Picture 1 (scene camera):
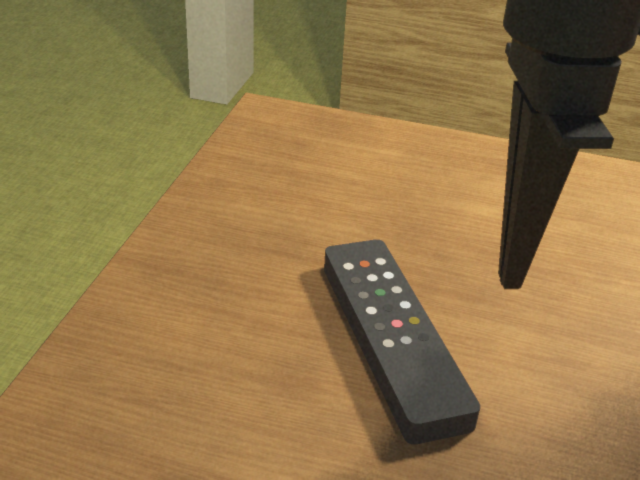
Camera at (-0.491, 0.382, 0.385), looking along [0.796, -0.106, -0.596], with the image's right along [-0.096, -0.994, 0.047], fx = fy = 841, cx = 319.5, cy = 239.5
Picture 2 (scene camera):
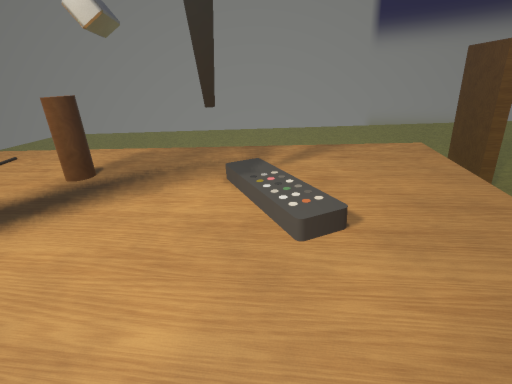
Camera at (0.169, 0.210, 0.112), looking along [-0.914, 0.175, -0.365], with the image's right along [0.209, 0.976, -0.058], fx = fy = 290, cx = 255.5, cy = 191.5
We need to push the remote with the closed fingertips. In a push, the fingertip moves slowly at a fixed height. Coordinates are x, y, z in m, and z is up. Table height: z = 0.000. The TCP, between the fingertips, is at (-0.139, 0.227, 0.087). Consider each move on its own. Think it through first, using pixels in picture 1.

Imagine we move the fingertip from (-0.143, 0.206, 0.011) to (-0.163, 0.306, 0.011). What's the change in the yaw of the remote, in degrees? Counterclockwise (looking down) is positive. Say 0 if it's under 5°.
Center of mass: (393, 330)
Path: (520, 381) to (365, 412)
Looking along the push, its line passes 0.065 m left of the center of mass.
Pushing on the left turns it clockwise.
Answer: -36

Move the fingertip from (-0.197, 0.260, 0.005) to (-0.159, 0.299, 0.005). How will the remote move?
Center of mass: (393, 330)
Path: (453, 462) to (375, 414)
Looking along the push, its line passes 0.064 m left of the center of mass.
Pushing on the left turns it clockwise.
Answer: It slides, and turns clockwise by about 15° (seen from above).
